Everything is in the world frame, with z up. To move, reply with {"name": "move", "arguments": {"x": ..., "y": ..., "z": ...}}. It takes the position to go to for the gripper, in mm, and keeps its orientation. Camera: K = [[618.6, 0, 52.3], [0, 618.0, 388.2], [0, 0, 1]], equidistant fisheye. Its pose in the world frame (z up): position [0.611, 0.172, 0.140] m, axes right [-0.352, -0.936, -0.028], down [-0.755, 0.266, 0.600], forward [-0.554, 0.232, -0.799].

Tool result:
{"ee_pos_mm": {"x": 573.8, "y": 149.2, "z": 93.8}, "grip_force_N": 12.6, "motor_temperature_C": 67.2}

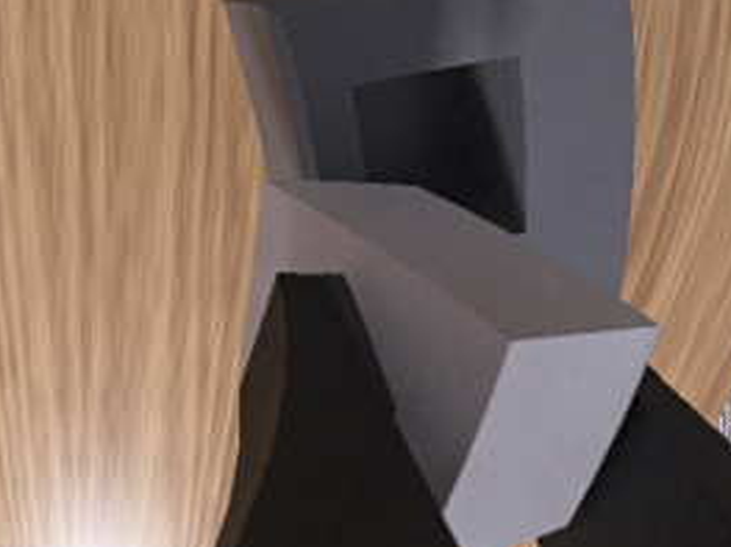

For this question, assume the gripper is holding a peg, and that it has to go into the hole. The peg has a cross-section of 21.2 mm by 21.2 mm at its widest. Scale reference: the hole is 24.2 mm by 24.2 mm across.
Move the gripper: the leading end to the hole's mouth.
{"name": "move", "arguments": {"x": 581.3, "y": 129.9, "z": 89.8}}
